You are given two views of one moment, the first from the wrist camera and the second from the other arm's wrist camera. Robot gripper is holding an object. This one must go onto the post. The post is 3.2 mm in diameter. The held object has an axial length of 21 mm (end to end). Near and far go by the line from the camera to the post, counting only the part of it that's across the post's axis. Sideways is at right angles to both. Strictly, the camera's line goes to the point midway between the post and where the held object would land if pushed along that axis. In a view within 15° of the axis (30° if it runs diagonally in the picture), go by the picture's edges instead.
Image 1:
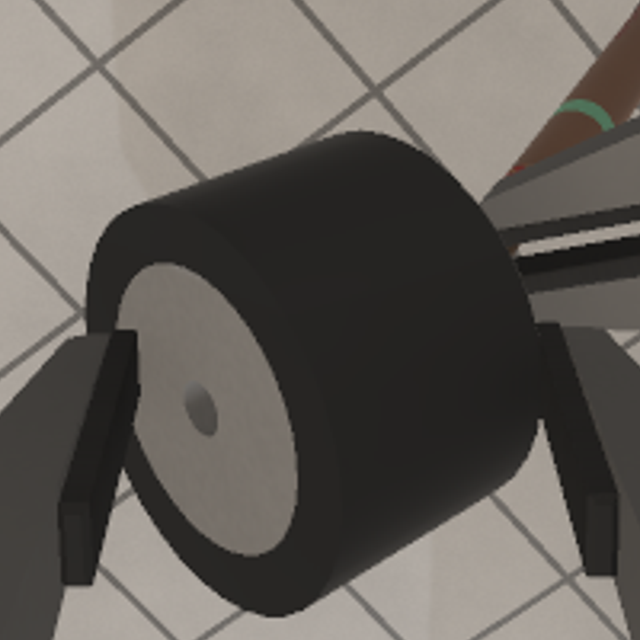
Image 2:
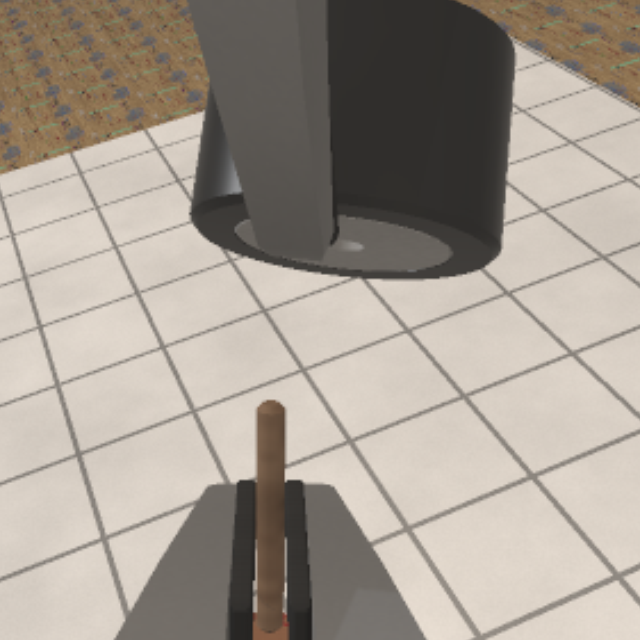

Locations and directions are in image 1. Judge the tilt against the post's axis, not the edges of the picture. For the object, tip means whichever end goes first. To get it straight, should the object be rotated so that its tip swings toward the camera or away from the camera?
Away from the camera
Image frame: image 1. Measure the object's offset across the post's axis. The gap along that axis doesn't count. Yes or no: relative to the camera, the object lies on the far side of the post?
No
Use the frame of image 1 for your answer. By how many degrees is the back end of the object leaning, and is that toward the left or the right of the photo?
21°, toward the left.
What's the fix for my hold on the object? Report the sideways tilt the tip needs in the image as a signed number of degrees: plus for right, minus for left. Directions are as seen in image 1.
-21°
